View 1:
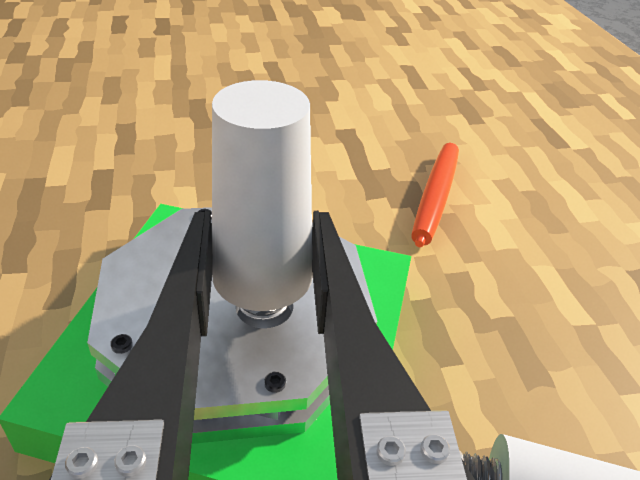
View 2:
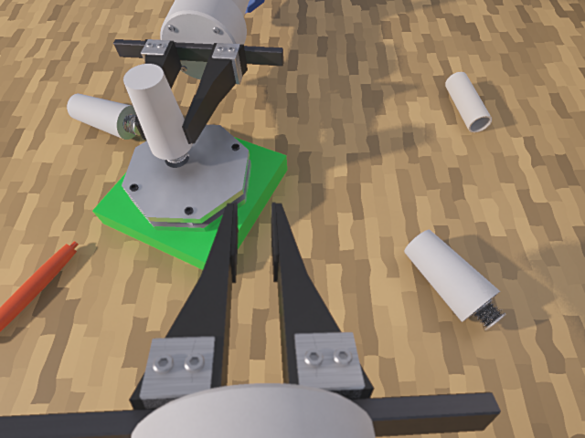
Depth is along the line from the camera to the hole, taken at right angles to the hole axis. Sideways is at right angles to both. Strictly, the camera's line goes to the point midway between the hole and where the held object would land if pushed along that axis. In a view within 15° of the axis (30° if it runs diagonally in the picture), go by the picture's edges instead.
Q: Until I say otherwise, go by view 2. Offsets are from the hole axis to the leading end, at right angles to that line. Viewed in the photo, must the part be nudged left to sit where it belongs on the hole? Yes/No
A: Yes
